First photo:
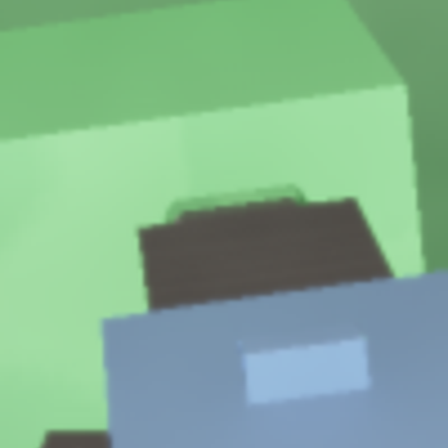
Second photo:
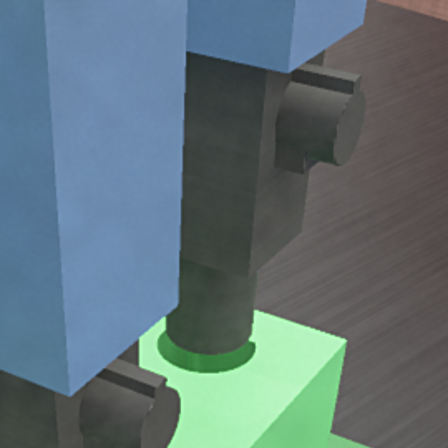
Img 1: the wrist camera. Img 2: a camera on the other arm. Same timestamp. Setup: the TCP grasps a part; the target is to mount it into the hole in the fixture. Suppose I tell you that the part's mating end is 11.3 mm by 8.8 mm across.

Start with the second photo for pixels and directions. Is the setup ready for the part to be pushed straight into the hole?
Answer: Yes. It's lined up and straight, so guide it straight in.
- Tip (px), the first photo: [240, 239]
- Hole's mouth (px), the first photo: [239, 238]
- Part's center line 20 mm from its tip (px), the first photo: [266, 330]
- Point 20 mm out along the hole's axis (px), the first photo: [265, 327]
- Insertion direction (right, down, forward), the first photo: [-0.02, -0.30, 0.96]
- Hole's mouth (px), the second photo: [206, 345]
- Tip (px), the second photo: [208, 331]
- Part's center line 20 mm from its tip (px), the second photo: [217, 174]
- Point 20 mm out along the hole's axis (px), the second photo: [215, 191]
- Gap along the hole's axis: 1.7 mm
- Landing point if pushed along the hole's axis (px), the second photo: [207, 343]
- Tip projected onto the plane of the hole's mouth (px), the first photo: [238, 232]
